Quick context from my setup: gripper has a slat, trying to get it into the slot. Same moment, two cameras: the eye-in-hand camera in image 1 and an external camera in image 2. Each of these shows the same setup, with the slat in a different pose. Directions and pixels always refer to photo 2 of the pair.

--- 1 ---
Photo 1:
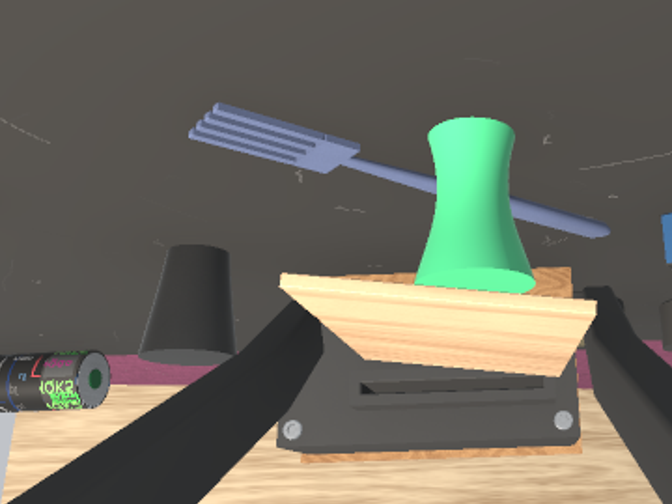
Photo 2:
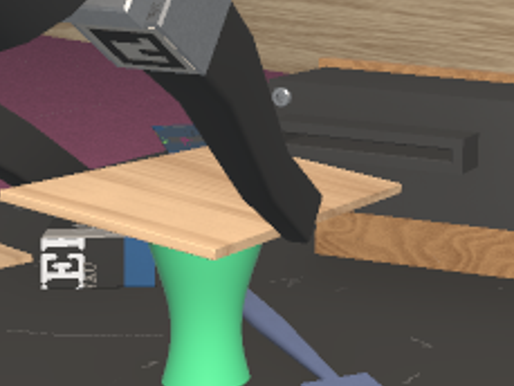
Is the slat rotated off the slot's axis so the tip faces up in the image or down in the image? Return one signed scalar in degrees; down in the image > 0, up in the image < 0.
3
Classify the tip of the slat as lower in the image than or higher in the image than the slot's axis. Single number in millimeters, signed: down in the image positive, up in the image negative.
0
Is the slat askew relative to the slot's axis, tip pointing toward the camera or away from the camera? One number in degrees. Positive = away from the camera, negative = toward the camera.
-1
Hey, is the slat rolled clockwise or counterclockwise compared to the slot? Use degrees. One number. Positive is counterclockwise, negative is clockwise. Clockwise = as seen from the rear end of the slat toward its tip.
-7
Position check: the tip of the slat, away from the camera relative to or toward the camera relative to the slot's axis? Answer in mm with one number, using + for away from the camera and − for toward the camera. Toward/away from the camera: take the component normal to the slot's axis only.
6
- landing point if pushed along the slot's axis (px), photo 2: (348, 153)

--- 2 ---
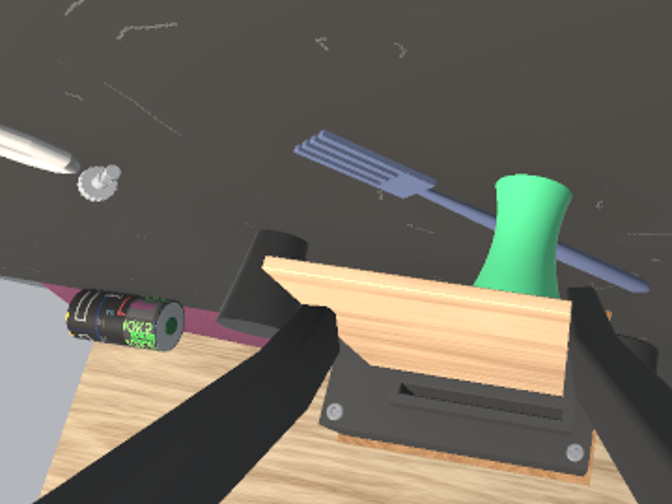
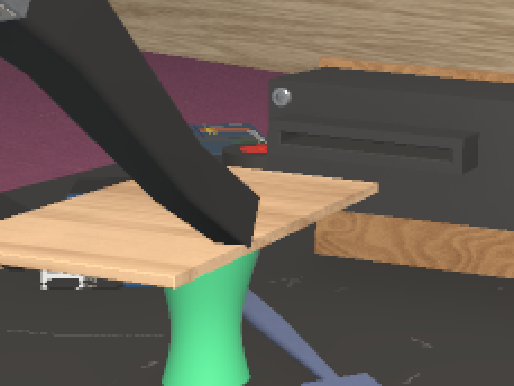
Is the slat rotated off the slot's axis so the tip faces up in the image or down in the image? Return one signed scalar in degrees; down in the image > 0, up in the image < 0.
0
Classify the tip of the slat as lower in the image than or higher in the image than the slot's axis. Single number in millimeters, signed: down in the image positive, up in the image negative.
0
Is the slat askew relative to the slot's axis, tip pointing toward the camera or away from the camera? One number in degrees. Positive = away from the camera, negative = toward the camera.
0
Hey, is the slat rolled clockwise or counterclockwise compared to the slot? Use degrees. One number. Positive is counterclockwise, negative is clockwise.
0
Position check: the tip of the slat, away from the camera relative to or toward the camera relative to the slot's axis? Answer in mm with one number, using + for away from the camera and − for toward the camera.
0
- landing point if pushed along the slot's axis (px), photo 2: (363, 146)
